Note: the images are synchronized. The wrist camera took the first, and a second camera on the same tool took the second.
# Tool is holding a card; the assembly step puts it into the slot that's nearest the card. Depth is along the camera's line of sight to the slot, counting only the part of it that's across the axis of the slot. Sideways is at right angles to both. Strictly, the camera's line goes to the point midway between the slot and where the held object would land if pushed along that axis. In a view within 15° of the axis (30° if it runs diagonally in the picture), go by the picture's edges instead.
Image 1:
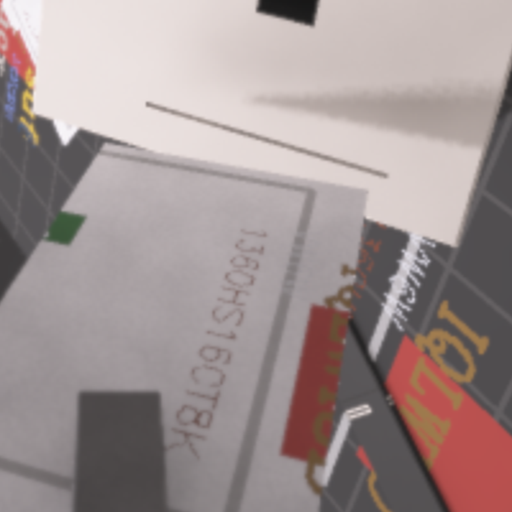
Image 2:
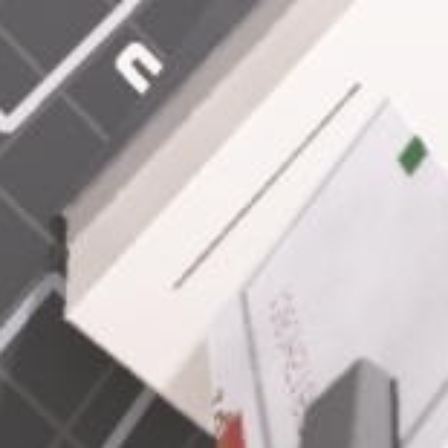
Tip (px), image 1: [231, 166]
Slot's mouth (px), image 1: [261, 138]
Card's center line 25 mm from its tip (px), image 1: [200, 241]
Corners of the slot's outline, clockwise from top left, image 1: [151, 103], [383, 172], [381, 177], [150, 107]
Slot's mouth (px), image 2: [267, 185]
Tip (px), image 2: [298, 210]
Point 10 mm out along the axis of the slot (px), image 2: [276, 202]
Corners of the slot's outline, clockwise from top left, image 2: [353, 86], [357, 90], [179, 288], [174, 284]
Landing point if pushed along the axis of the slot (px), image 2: [282, 181]
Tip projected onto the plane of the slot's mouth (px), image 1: [252, 128]
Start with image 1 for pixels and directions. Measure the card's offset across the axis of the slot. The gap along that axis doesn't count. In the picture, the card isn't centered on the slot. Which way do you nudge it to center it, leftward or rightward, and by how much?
Rightward, 2.8 mm
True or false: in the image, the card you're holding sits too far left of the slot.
True
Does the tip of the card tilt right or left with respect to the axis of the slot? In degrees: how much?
3.8° left
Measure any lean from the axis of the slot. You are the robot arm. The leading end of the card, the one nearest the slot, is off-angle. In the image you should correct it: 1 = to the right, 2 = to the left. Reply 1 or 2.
1
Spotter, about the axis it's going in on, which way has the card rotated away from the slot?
Counterclockwise
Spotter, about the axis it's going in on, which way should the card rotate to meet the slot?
Clockwise
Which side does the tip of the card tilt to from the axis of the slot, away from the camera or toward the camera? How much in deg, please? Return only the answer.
0.5° toward
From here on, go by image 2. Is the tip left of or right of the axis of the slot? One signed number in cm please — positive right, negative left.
0.29
